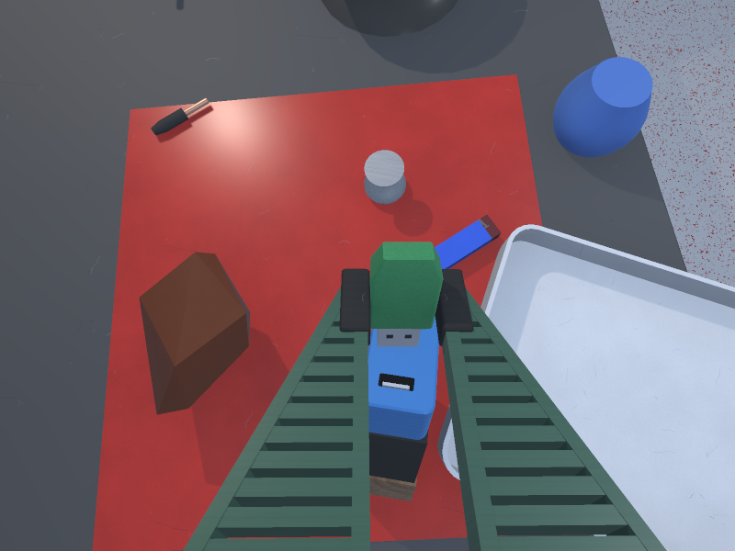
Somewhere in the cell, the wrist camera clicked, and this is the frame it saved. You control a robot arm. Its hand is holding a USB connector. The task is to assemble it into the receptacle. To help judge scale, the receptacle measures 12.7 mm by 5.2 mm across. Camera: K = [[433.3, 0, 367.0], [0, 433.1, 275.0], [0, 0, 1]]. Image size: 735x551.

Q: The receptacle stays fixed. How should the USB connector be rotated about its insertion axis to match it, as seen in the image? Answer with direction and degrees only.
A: clockwise 10 degrees

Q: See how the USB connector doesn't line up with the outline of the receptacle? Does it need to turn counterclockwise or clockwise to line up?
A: clockwise

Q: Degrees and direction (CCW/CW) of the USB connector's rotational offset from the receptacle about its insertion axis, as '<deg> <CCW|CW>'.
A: 10 CCW

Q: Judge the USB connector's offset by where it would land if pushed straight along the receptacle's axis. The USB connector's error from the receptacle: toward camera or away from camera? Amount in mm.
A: Toward camera, 3 mm.

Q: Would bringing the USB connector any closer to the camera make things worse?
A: Yes

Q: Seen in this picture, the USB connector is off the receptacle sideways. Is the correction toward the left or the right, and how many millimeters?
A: Toward the right, 2 mm

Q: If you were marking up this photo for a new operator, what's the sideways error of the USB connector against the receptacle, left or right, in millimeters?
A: Left, 2 mm

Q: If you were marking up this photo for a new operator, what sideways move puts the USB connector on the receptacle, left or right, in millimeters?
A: Right, 2 mm
